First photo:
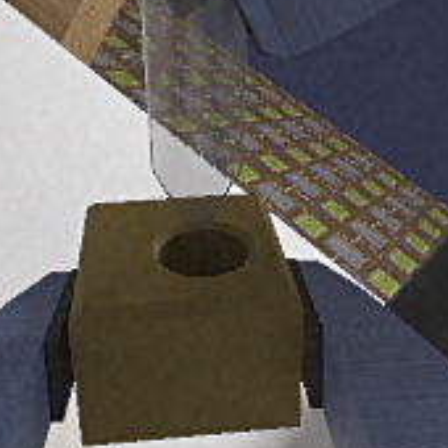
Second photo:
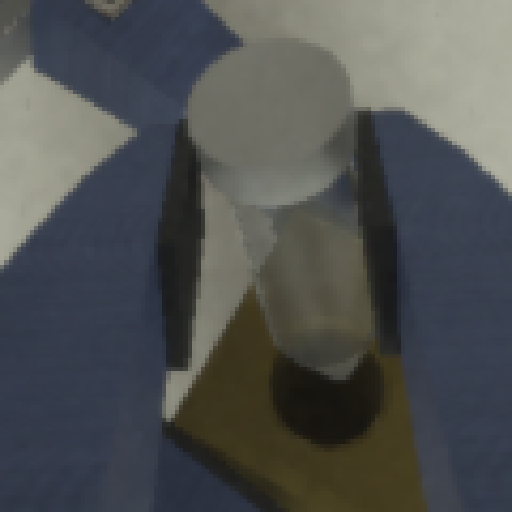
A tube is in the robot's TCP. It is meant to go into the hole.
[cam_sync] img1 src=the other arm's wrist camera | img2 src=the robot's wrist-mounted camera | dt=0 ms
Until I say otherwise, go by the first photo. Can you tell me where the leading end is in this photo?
(197, 223)

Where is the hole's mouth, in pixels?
(203, 247)

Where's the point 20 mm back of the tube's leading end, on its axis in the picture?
(196, 148)

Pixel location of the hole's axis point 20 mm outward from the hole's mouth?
(201, 161)

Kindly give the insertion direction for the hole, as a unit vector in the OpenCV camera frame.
[0.02, 0.94, 0.34]

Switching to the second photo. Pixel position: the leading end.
(339, 366)

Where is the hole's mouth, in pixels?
(327, 380)

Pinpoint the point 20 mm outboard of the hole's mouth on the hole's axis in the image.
(334, 325)

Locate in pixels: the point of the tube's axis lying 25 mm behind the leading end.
(316, 277)

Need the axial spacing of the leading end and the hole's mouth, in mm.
4.8

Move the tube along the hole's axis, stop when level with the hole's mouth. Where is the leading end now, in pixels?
(338, 379)

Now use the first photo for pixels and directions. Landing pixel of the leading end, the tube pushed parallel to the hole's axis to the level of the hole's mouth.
(198, 243)

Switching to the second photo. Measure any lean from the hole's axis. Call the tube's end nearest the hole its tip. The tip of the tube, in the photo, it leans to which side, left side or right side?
right

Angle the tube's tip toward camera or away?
away

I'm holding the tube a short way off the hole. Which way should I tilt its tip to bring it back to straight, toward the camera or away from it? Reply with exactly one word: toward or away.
away

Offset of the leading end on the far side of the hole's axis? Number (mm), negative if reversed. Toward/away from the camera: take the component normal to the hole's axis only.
0.5
